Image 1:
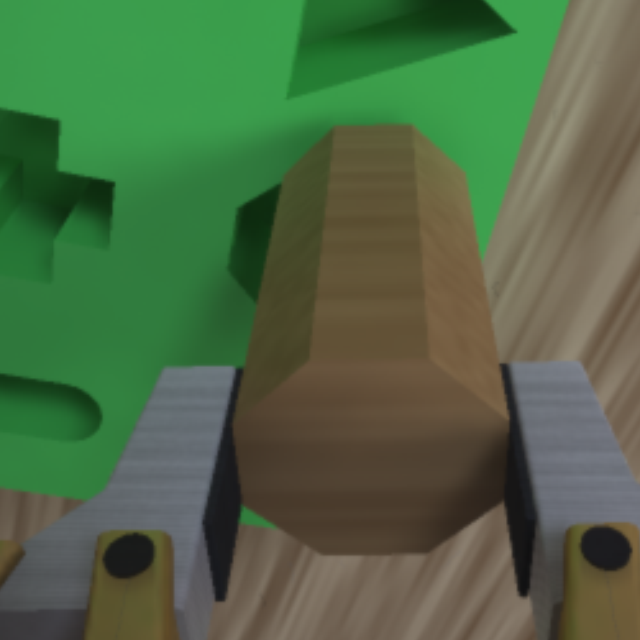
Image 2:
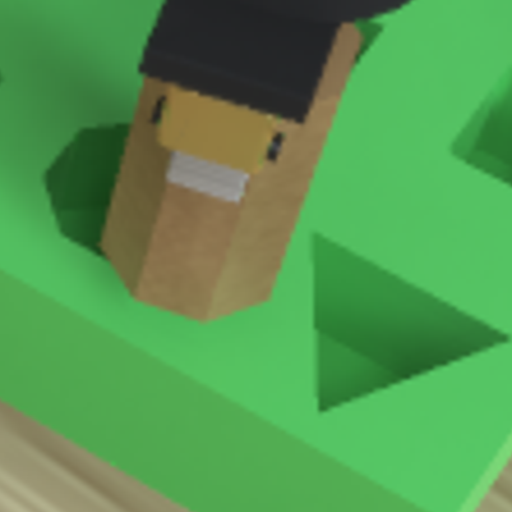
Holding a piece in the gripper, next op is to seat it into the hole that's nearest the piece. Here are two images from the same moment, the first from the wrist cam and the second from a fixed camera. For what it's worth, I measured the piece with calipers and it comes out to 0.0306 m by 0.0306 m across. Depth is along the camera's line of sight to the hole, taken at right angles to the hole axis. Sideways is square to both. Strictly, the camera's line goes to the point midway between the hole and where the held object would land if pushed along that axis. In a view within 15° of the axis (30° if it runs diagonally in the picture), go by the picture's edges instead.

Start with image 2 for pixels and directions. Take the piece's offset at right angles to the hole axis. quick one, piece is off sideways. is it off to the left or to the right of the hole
to the right
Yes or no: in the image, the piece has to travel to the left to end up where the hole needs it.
Yes
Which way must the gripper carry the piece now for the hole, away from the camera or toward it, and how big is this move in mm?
Away from the camera, 11.0 mm.
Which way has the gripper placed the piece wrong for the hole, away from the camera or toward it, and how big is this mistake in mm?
Toward the camera, 11.0 mm.
